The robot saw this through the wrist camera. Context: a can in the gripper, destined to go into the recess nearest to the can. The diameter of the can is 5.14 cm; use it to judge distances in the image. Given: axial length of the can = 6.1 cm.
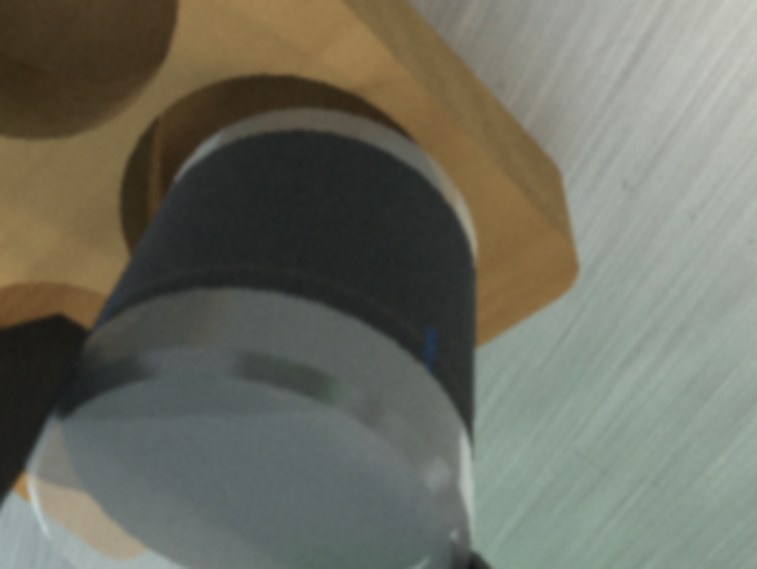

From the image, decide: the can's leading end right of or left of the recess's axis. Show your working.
Leading end at [317, 248], recess at [280, 232]
Gap along the axis ≈ 5.0 mm
Pushed straight in, it lands at [320, 232]
Its miss has a component of 39.5 px right
Scale that way ≈ 5.9 px/mm
Offset = 39.5 / 5.9 = 6.7 mm
Final answer: right
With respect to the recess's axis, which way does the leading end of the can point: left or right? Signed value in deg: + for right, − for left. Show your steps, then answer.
Leading end at [317, 248]
50 mm back along its center line: [256, 469]
If it were straight, that would be at [266, 468]
The difference has a component of 9.6 px left
At about 8.27 px/mm, that's 9.6 / 8.27 = 1.2 mm
Its tail end leans asin(1.2 / 50) = 1° that way, so its leading end points right
Final answer: 1
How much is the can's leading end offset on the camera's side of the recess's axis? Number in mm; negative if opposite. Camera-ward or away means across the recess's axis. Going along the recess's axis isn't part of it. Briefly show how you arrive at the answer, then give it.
Leading end at [317, 248], recess at [280, 232]
Gap along the axis ≈ 5.0 mm
Pushed straight in, it lands at [320, 232]
Its miss has a component of 9.8 px closer to the camera
Scale that way ≈ 5.0 px/mm
Offset = 9.8 / 5.0 = 2.0 mm
Final answer: 2.0
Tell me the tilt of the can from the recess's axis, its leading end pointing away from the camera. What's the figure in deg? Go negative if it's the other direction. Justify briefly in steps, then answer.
If it were straight, the can would be seen about 33° from end-on
It's seen about 34° from end-on
Its tail end leans 34 - 33 = 1° farther from the camera, so its leading end points closer to the camera
Final answer: -1
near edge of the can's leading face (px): [352, 121]
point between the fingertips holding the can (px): [263, 455]
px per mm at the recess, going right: 5.9
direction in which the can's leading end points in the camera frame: [0.19, -0.57, 0.80]
